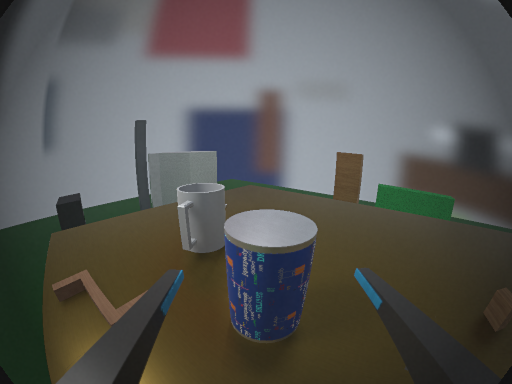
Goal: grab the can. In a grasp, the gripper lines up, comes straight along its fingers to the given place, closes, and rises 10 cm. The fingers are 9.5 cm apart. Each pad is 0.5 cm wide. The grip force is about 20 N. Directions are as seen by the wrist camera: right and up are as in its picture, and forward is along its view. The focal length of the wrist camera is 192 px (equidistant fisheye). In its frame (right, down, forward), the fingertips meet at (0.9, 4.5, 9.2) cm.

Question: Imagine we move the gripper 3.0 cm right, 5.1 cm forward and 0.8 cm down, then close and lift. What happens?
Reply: A finger hits the can on the way in.

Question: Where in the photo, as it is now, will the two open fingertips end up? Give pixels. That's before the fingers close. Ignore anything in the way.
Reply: (245, 258) and (356, 253)

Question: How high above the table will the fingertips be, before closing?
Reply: 8.6 cm

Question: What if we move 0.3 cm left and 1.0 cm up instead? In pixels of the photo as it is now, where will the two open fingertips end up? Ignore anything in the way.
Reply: (176, 256) and (352, 256)

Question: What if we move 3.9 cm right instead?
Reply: (256, 277) and (403, 262)

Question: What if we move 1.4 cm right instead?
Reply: (209, 275) and (375, 268)

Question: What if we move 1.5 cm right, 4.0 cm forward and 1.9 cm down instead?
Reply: (224, 276) and (345, 272)

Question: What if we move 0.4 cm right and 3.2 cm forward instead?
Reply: (205, 256) and (340, 254)

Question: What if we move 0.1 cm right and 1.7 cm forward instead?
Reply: (193, 263) and (344, 262)

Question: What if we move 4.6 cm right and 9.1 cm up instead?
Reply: (270, 100) and (410, 122)

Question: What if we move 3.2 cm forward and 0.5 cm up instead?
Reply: (199, 249) and (335, 249)
